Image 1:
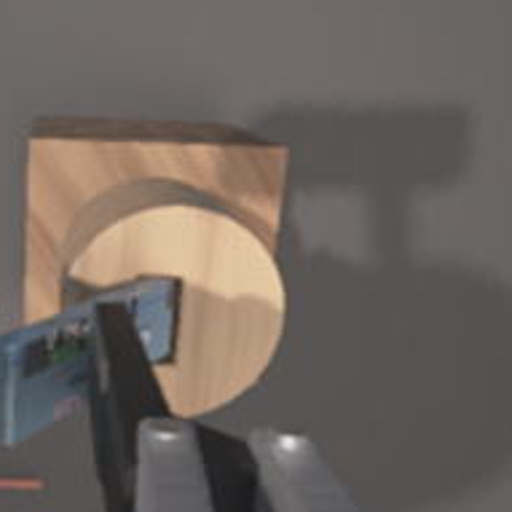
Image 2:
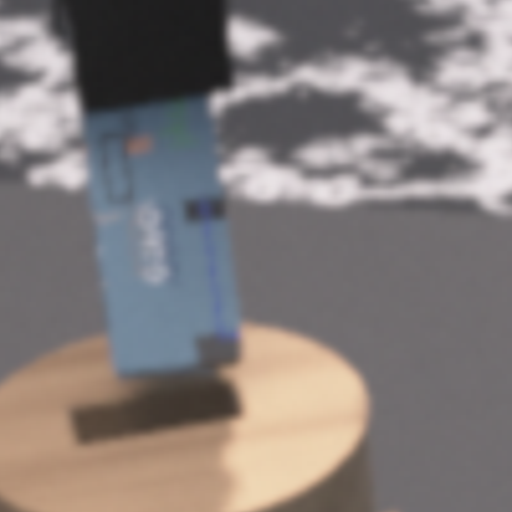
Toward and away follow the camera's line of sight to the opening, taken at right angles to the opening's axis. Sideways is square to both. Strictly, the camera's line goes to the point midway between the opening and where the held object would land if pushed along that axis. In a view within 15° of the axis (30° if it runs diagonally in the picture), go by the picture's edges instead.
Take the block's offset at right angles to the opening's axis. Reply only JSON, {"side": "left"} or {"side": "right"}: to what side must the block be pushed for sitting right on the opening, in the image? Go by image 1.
{"side": "left"}
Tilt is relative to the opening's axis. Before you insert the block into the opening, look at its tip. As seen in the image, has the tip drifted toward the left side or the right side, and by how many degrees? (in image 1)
The right side, 28 degrees
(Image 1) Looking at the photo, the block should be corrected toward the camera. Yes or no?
No
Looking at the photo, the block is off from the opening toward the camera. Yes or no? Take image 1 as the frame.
Yes
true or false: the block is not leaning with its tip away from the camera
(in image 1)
false
